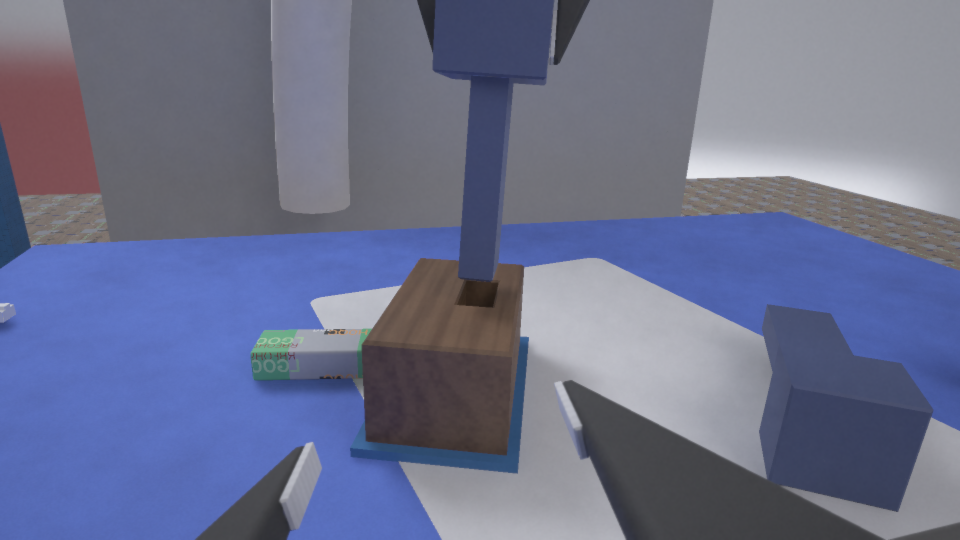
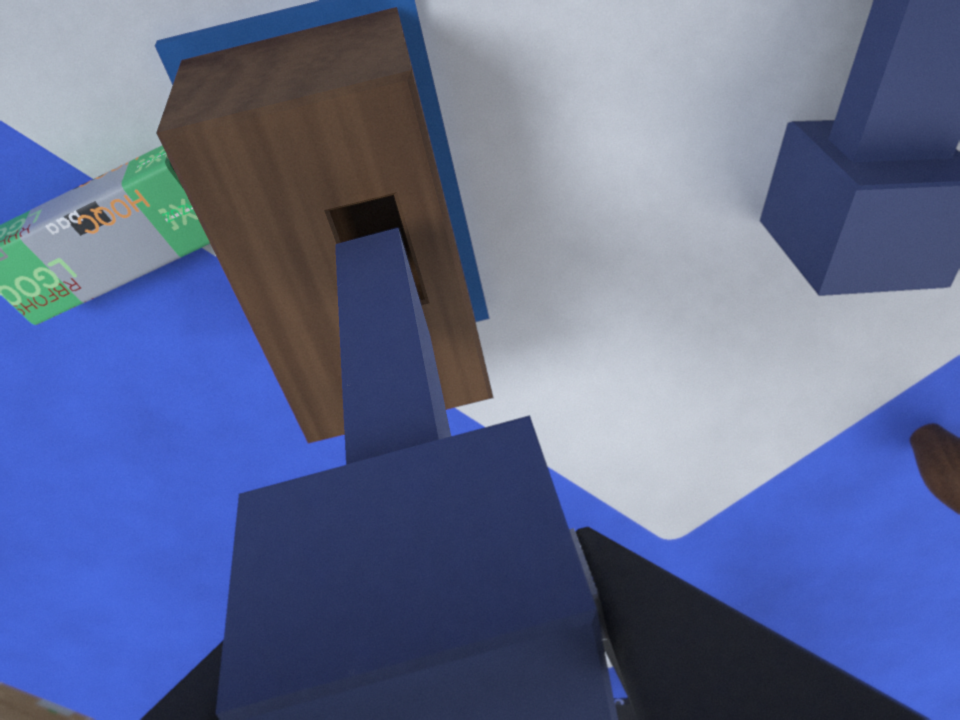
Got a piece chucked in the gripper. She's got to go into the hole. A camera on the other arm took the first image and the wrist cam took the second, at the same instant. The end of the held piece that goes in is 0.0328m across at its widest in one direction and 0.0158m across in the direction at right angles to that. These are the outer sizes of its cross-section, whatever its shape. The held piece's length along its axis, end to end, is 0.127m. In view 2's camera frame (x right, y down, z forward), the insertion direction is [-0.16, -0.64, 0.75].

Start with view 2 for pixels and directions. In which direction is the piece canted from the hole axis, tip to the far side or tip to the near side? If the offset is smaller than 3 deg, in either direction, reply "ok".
Far side

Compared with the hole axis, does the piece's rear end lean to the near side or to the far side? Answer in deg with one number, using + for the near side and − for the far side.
5

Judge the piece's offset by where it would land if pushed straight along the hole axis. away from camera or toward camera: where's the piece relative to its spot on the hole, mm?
away from camera, 2 mm

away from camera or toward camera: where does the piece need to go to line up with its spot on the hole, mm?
toward camera, 2 mm

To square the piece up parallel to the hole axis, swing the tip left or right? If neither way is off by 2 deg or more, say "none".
none

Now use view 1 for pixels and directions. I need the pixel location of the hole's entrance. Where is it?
[478, 291]

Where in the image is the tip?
[479, 272]

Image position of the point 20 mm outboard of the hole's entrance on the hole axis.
[480, 253]

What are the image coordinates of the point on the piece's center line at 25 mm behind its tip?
[482, 220]

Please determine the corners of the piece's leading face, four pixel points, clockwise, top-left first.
[469, 262], [495, 265], [489, 282], [460, 279]

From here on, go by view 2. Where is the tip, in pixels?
[384, 289]

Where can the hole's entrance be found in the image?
[379, 259]

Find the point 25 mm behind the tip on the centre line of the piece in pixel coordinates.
[392, 343]

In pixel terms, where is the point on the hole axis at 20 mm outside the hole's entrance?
[384, 303]

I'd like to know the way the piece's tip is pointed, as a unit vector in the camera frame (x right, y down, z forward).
[-0.17, -0.57, 0.81]

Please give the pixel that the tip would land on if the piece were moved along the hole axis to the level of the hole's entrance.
[382, 265]

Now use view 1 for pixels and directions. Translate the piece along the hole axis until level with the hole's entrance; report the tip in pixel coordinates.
[478, 293]

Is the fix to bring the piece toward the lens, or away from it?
Away from the lens, 2 mm.

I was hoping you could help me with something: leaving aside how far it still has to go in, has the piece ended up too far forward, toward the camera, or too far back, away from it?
forward
